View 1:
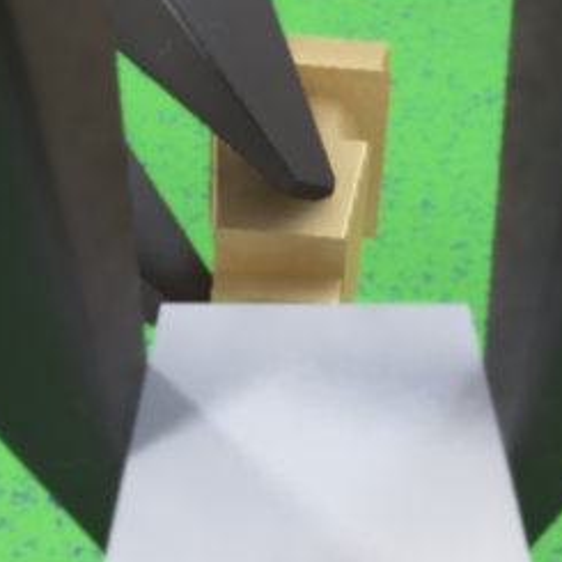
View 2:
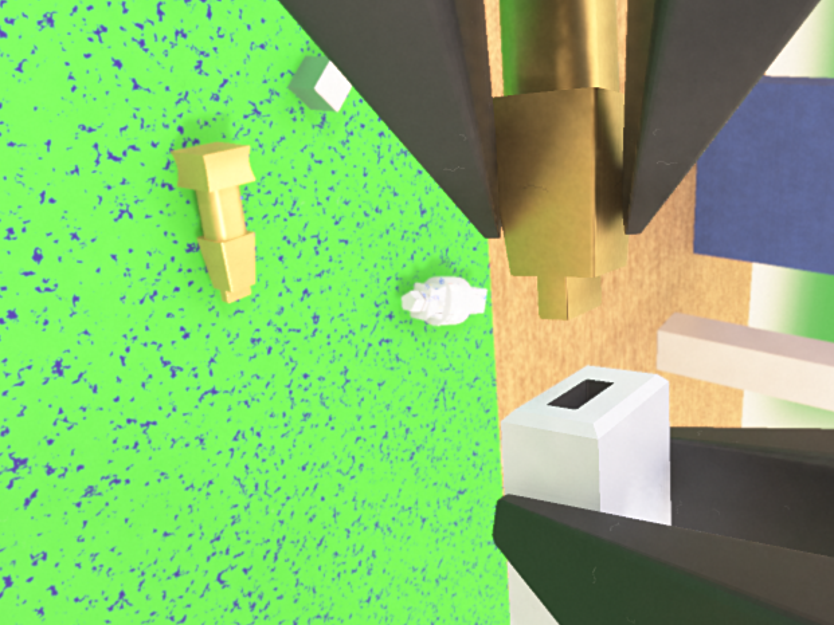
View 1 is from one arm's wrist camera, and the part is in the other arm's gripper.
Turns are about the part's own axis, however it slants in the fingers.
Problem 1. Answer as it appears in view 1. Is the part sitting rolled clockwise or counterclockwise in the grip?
Counterclockwise
